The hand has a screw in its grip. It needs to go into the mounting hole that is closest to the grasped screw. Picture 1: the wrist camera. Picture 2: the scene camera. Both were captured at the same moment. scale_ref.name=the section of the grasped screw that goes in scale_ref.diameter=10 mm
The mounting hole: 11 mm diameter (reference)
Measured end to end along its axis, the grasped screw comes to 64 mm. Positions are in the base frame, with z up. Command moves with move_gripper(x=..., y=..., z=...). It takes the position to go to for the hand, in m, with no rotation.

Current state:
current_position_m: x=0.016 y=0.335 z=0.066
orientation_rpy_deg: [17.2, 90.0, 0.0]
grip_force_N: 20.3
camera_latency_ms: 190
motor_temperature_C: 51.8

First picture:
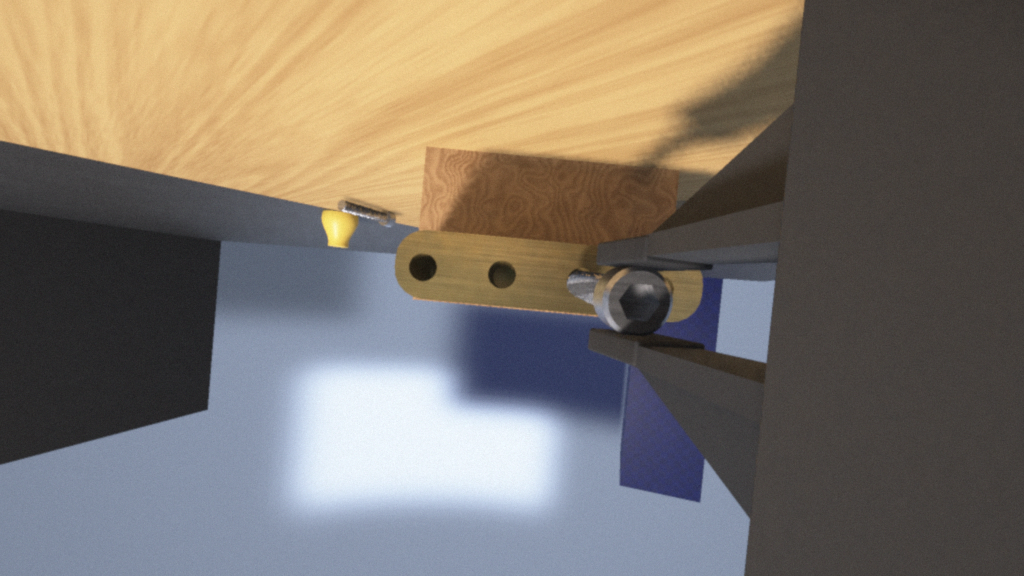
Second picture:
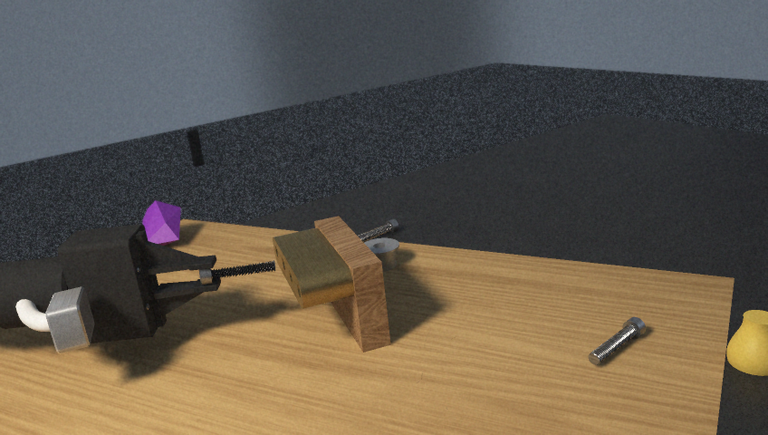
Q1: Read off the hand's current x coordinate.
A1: 0.016
